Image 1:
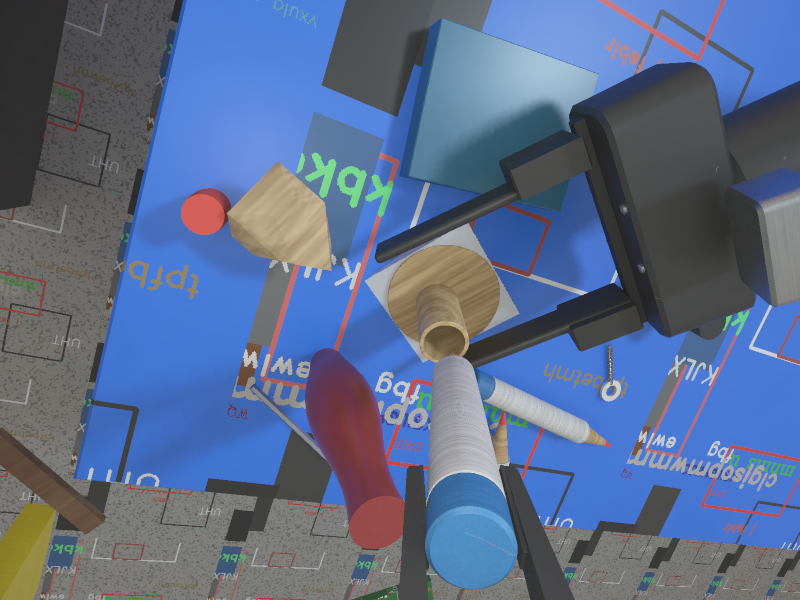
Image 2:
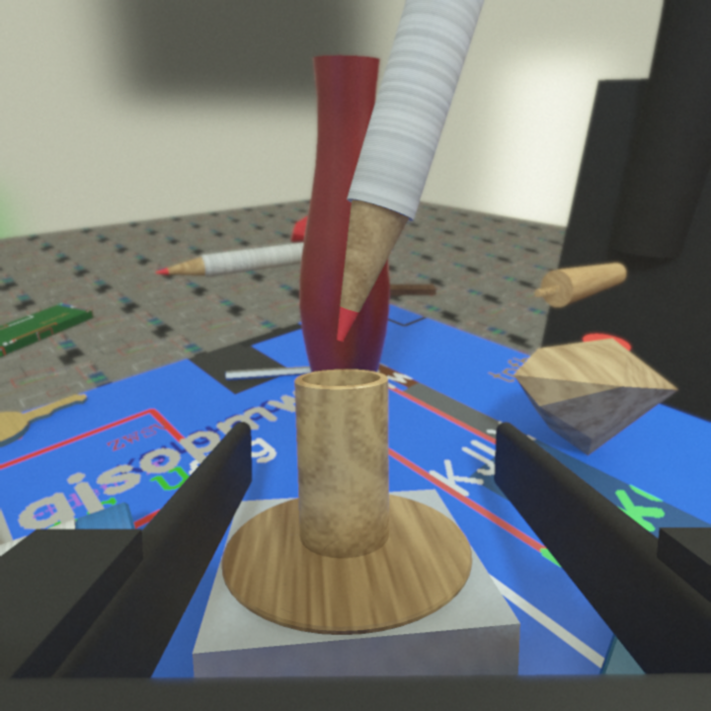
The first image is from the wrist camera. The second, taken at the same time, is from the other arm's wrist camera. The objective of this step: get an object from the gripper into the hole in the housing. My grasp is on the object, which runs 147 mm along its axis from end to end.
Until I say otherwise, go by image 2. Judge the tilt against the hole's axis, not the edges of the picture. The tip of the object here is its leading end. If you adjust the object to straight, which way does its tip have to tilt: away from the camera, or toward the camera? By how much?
Toward the camera, 3 degrees
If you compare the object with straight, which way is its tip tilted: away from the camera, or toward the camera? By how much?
Away from the camera, 3 degrees
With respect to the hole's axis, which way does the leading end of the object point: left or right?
Left
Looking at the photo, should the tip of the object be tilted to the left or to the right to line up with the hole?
To the right.
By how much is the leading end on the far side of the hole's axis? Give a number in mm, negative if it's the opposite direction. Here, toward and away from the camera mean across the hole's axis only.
-2.7
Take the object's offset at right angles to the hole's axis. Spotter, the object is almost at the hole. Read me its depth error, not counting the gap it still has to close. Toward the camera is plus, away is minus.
+2.7 mm
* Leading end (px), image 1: (451, 353)
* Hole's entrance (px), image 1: (444, 343)
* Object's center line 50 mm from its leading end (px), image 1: (454, 385)
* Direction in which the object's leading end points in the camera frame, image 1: [0.10, -0.14, 0.99]
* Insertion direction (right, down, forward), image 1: [0.00, -0.44, 0.90]
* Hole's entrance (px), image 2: (341, 377)
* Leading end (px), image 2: (340, 340)
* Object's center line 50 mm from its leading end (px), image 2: (396, 159)
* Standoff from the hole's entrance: 11.2 mm
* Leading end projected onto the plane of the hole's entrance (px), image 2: (340, 379)
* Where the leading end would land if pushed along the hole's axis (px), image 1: (448, 341)
